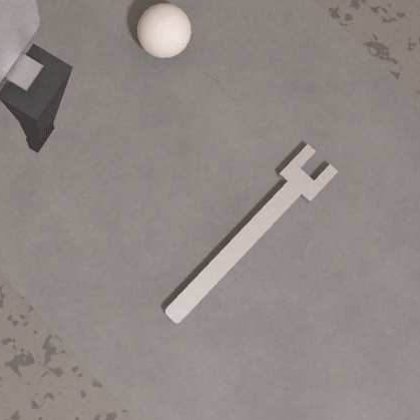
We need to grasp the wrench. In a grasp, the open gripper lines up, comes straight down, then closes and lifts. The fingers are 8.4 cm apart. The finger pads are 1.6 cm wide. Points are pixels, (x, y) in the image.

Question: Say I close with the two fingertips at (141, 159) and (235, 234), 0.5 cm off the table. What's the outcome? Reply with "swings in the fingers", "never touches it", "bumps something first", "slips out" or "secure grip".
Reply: bumps something first
